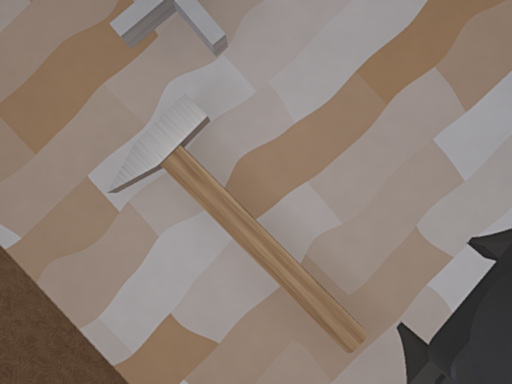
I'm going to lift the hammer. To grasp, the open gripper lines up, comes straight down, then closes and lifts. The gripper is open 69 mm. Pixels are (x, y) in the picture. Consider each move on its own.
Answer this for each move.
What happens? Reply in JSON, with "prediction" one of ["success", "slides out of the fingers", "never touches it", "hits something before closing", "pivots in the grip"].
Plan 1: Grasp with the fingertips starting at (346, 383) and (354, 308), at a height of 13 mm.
{"prediction": "slides out of the fingers"}
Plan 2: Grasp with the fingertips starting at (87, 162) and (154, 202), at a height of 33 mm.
{"prediction": "never touches it"}
